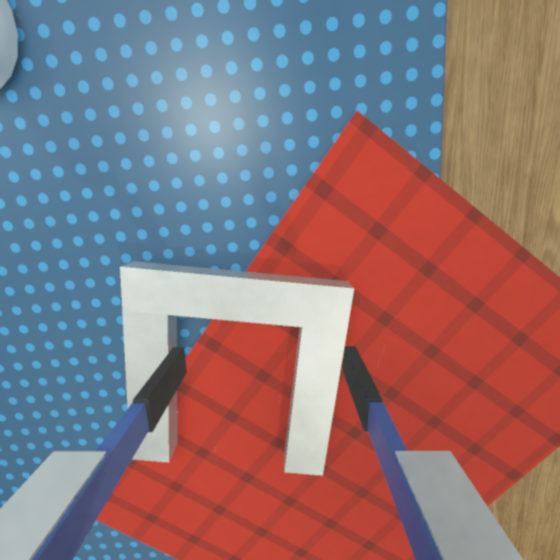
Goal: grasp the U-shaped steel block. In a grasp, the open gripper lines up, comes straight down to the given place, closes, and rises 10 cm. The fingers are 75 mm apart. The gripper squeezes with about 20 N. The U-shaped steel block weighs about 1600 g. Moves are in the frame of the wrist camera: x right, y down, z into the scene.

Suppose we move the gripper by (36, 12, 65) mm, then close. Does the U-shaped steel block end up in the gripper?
No.
